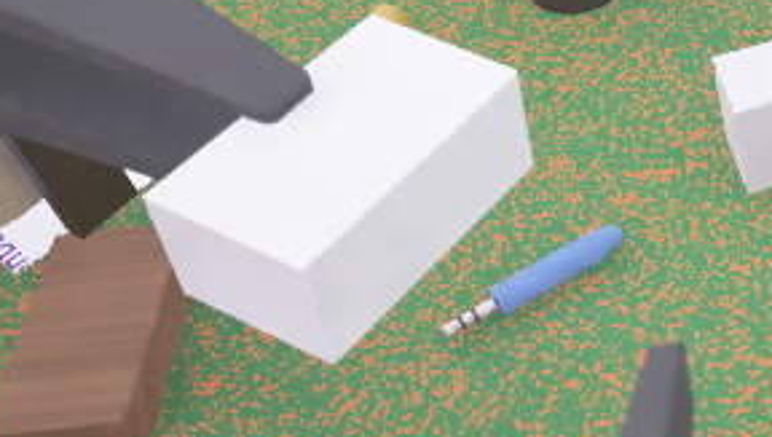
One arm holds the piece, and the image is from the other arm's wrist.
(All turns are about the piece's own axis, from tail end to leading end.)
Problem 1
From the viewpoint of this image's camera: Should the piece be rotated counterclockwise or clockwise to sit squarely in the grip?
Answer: Counterclockwise
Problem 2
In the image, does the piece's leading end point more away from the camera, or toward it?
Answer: Toward
